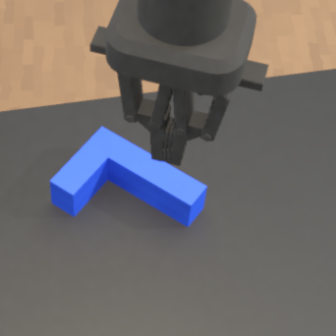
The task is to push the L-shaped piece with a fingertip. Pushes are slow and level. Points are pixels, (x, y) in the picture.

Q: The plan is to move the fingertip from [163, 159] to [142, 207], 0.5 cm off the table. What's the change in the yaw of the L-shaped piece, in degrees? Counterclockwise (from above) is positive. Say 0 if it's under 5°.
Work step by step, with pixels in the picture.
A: In the picture, it goes mostly down.
The center of mass is at [124, 177]. Projected to the push's height, it's at [124, 184].
The push's line passes right of the center of mass.
Pushing down, right of the center of mass, turns it clockwise.
Answer: -27
